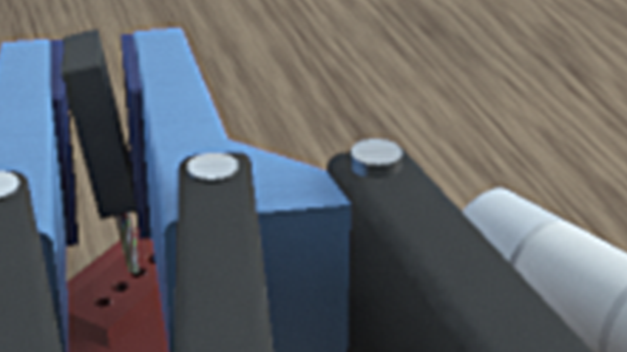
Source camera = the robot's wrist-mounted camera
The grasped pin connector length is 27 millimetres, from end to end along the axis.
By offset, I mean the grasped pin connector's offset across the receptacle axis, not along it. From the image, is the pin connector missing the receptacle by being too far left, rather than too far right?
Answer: No
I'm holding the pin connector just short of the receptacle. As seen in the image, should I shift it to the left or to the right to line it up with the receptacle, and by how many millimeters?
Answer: To the left, 0.7 mm
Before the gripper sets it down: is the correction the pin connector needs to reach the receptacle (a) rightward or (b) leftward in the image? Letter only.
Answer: b
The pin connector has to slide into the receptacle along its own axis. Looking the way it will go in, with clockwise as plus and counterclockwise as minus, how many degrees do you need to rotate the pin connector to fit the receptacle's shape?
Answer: +41°
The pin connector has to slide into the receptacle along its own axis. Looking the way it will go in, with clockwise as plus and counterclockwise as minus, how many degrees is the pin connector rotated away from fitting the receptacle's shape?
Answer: -41°
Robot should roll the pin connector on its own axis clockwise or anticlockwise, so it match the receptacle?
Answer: clockwise
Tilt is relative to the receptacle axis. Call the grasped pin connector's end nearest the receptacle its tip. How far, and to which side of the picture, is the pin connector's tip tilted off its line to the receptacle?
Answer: 8° to the right
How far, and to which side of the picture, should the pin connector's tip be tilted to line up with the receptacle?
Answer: 8° to the left
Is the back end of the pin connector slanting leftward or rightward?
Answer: It slants leftward.
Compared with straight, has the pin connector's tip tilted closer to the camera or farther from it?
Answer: Closer to the camera.
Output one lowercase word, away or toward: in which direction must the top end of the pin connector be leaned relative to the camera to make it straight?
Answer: toward
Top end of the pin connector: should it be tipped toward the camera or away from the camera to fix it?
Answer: toward
